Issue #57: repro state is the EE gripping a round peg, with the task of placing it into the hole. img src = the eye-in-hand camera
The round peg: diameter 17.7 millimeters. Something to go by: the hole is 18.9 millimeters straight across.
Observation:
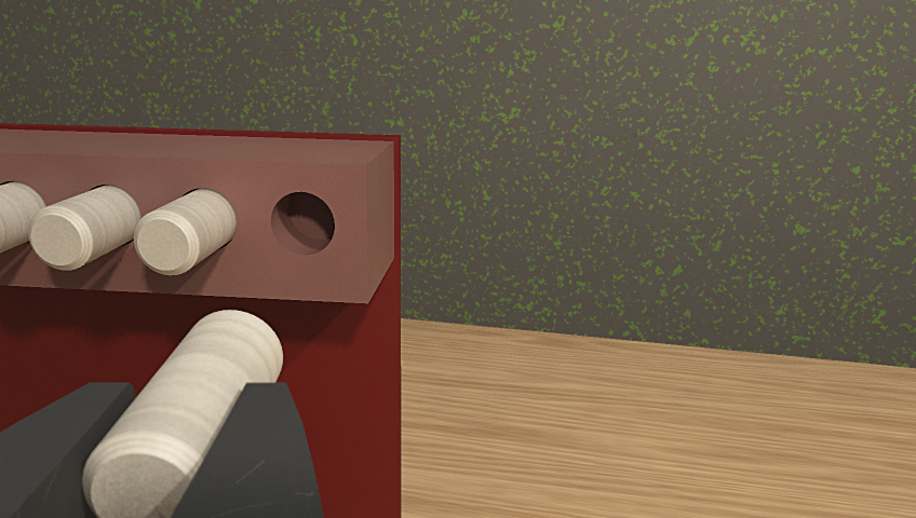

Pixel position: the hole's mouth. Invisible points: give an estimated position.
(302, 223)
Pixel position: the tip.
(237, 349)
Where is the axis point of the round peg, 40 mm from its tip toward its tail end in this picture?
(156, 479)
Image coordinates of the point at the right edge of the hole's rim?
(334, 224)
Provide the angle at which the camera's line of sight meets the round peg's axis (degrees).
30°
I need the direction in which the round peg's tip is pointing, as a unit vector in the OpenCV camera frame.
[0.00, -0.32, 0.95]
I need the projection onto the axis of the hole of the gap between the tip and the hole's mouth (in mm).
80.8 mm
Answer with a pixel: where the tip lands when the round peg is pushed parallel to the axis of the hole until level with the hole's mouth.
(340, 236)
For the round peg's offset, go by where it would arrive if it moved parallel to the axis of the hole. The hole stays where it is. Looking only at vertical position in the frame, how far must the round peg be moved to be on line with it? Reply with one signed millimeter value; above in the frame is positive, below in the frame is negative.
+3.4 mm
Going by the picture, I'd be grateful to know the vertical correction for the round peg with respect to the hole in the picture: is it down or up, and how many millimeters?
Up, 3.4 mm
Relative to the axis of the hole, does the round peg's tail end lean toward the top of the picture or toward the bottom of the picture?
Down
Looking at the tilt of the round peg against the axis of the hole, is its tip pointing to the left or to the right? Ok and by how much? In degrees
Left, 5°
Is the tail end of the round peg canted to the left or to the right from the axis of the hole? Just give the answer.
Right
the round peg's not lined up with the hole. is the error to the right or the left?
to the right
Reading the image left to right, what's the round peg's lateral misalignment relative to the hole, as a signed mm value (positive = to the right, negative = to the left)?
+10.8 mm
